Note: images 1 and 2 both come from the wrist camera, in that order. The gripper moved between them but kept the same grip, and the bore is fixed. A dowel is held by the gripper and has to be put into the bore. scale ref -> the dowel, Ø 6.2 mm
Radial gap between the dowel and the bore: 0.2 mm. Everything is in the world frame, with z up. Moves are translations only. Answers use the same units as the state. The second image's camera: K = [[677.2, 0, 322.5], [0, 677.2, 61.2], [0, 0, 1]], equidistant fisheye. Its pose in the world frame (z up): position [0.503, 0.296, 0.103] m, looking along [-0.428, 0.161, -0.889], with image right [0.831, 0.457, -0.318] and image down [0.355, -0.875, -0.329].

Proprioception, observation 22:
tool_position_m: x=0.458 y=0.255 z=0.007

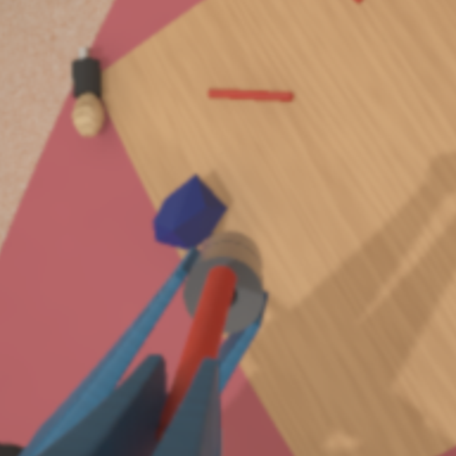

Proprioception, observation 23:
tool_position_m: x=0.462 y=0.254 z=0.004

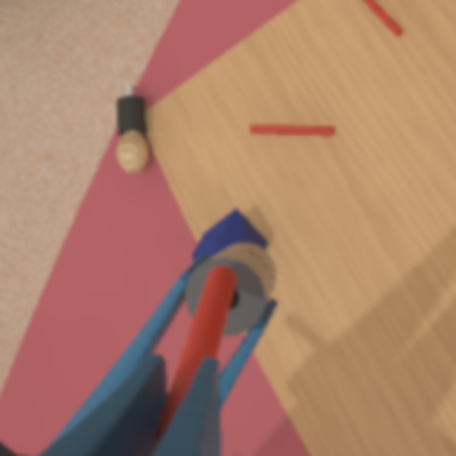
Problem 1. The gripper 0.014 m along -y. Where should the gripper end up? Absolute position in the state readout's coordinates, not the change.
x=0.462 y=0.240 z=0.004
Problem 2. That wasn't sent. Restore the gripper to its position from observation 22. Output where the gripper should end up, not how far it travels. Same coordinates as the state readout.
x=0.458 y=0.255 z=0.007
